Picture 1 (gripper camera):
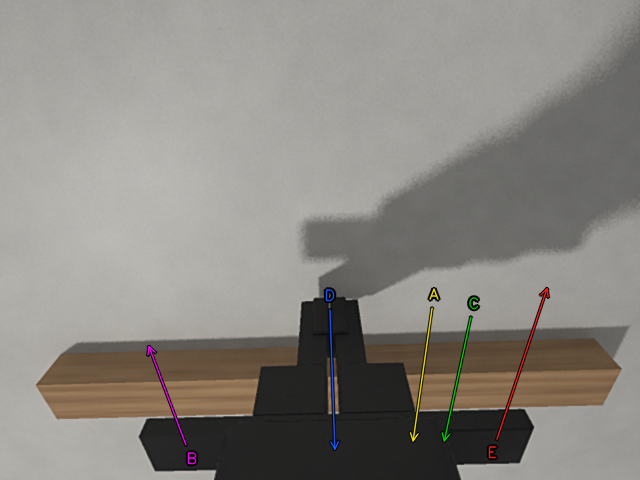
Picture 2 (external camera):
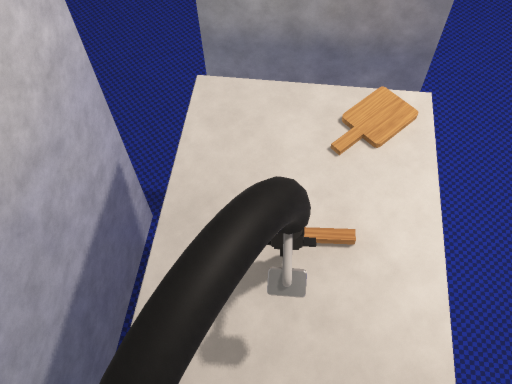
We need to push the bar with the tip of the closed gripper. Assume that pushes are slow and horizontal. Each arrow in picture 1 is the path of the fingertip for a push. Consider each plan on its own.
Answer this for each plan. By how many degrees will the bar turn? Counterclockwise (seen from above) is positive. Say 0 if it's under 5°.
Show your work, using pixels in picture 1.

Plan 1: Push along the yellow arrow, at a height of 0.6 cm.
Center of mass: [324, 378]
Path: [432, 307] to [413, 440]
Looking along the push, its line passes 4.5 cm left of the center of mass.
Pushing on the left turns it clockwise.
Answer: -31

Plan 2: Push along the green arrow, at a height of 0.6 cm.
Center of mass: [324, 378]
Path: [470, 316] to [444, 440]
Looking along the push, its line passes 6.1 cm left of the center of mass.
Pushing on the left turns it clockwise.
Answer: -30

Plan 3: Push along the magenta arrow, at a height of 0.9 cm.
Center of mass: [324, 378]
Path: [186, 445] to [148, 346]
Looking along the push, its line passes 7.4 cm left of the center of mass.
Pushing on the left turns it clockwise.
Answer: -17
